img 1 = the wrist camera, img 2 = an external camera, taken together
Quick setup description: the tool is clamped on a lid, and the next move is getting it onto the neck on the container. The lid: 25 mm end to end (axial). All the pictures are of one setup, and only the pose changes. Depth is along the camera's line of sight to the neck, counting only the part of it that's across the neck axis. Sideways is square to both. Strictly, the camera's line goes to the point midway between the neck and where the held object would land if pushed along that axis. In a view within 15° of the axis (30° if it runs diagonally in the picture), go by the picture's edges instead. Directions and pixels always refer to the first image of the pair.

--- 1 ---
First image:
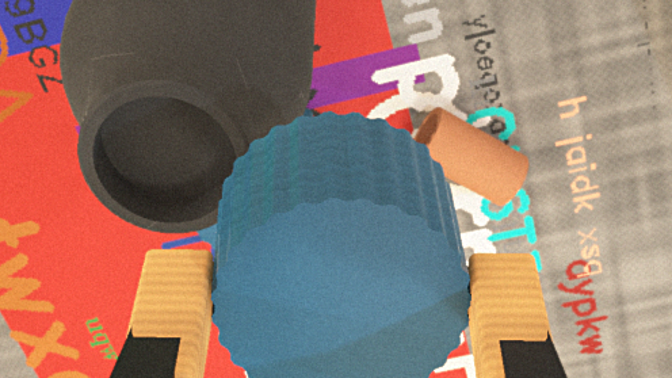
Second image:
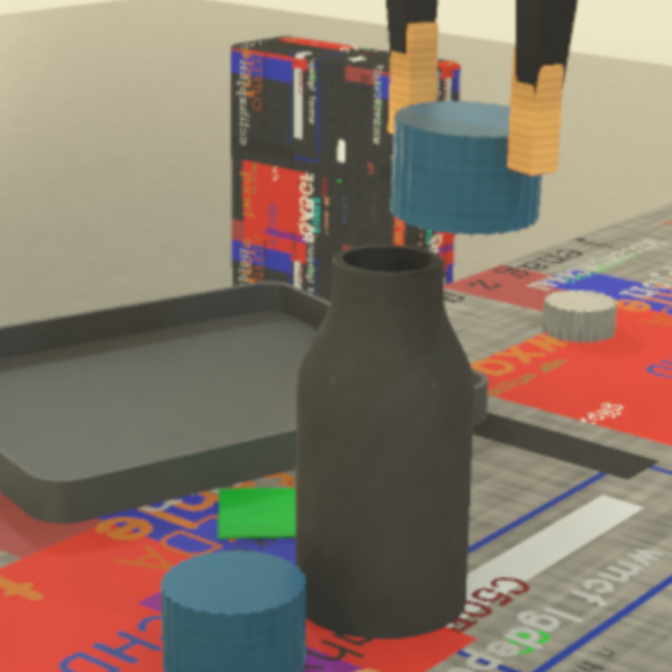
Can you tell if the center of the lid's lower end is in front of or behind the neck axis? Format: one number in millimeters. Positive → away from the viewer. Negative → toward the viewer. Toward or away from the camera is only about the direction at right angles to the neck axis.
-5.9
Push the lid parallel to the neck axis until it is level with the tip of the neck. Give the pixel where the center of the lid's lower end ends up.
(337, 158)
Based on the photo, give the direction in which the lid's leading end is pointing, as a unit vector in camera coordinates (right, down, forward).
[-0.06, -0.66, 0.75]
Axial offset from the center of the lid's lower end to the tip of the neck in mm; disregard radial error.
19.4 mm

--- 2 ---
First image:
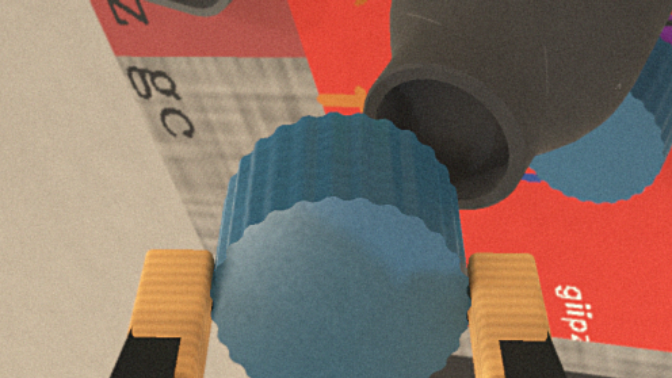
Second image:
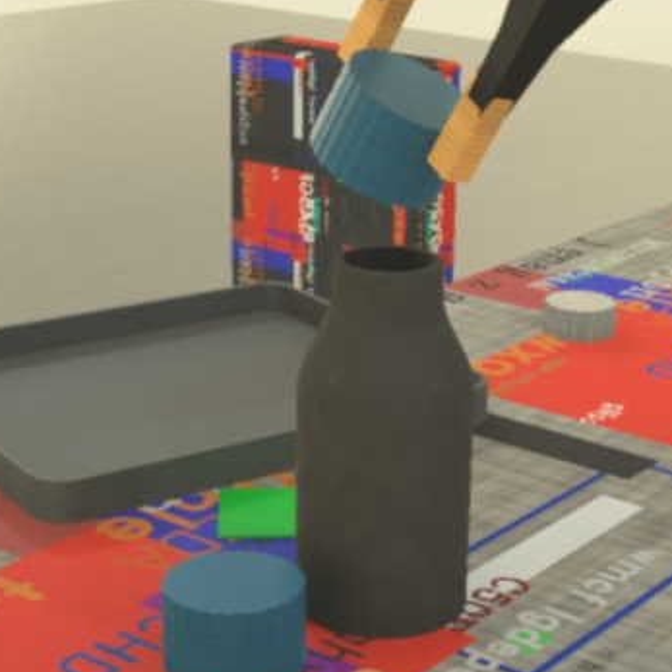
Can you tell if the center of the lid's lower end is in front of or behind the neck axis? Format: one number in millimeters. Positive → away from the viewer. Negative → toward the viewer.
+3.1
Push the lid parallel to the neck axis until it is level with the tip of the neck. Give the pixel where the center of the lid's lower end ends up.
(402, 131)
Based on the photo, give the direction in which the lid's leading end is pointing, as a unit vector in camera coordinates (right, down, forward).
[-0.02, -0.65, 0.76]
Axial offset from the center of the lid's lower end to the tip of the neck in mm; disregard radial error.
24.4 mm

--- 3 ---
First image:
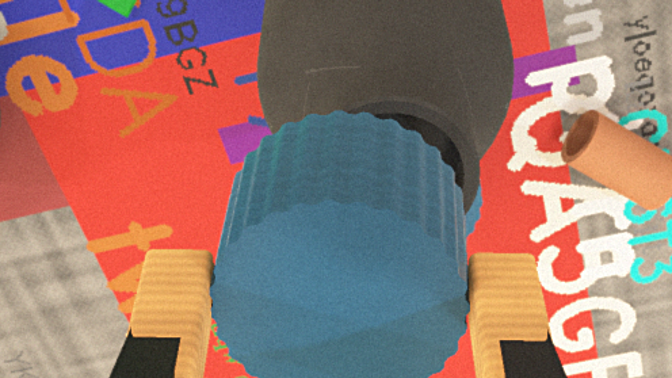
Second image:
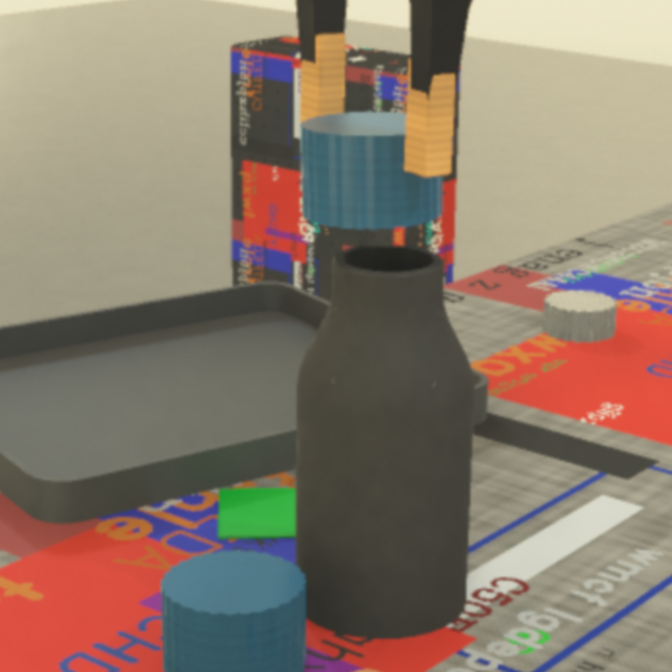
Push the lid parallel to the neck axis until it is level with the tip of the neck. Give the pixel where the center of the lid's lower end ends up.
(346, 180)
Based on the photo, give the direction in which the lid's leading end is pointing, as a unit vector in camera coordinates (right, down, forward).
[0.03, -0.67, 0.74]
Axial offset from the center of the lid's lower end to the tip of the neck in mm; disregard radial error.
11.1 mm

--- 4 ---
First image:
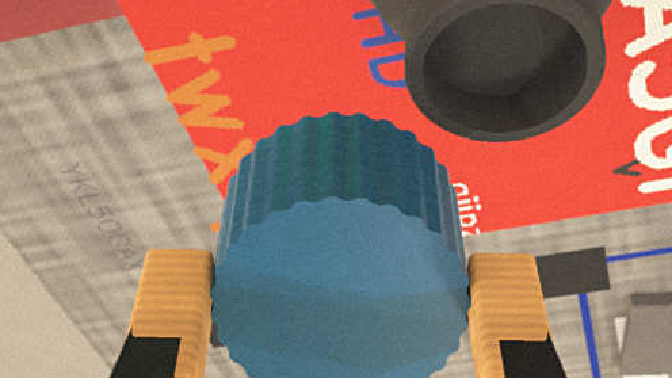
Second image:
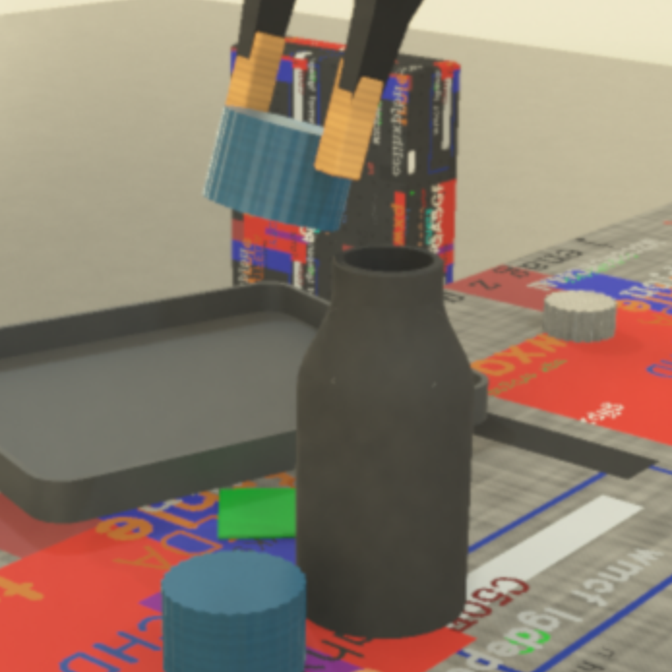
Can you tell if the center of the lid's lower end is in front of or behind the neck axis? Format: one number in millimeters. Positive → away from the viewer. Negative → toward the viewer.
+20.4
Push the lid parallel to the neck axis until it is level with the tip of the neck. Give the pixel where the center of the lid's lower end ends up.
(343, 171)
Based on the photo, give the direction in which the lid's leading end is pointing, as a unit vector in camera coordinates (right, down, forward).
[-0.02, -0.65, 0.76]
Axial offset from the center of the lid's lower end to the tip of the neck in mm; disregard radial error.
10.7 mm
